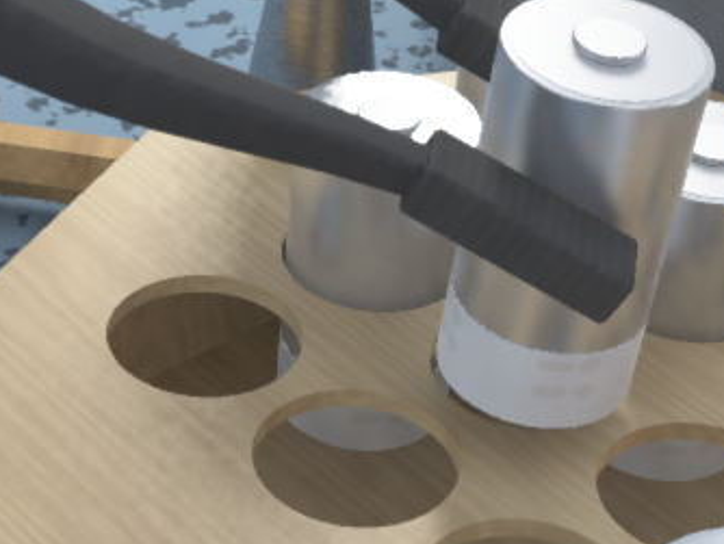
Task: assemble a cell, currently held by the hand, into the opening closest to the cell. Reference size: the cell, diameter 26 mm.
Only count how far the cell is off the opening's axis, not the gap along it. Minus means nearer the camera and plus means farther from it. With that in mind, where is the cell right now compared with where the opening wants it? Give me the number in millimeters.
-6.7 mm
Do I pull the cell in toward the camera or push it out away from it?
Push it out away from the camera, 6.7 mm.
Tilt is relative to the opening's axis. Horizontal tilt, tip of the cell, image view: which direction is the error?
Left
